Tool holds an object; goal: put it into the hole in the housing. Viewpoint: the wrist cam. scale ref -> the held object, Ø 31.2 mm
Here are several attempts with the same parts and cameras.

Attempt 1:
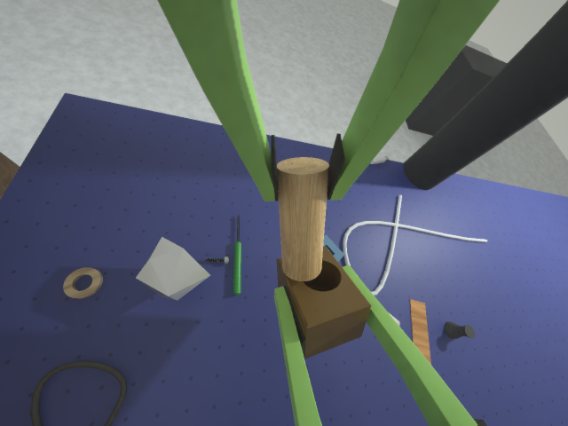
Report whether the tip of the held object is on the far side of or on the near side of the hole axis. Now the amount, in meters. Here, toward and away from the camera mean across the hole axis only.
far side, 0.0026 m
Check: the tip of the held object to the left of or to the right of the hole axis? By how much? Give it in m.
left, 0.0152 m
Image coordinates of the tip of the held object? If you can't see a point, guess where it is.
[301, 266]

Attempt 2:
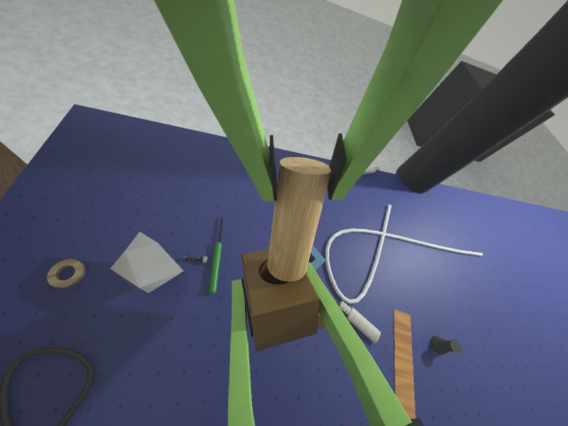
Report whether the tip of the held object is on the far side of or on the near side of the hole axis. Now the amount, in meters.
near side, 0.0018 m
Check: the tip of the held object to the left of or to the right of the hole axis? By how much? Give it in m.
right, 0.0069 m
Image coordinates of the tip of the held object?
[286, 266]

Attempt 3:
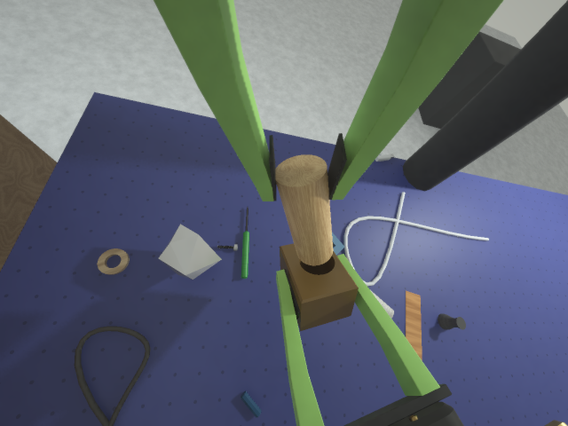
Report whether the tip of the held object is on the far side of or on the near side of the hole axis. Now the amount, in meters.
near side, 0.0021 m
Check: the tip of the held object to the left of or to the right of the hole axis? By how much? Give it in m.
left, 0.0029 m
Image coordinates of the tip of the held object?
[314, 249]

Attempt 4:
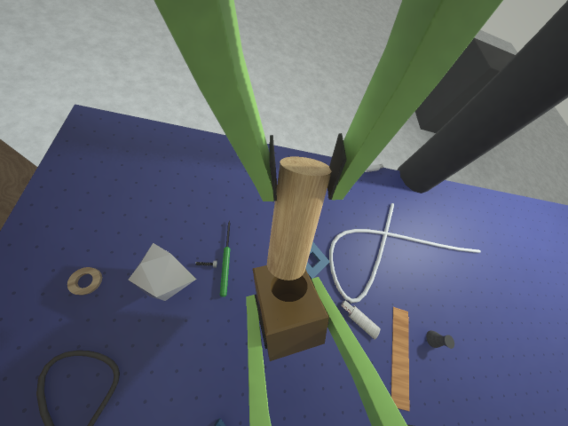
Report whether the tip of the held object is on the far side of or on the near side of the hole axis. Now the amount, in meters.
far side, 0.0004 m
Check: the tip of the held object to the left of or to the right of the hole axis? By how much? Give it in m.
left, 0.0020 m
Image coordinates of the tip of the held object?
[286, 264]
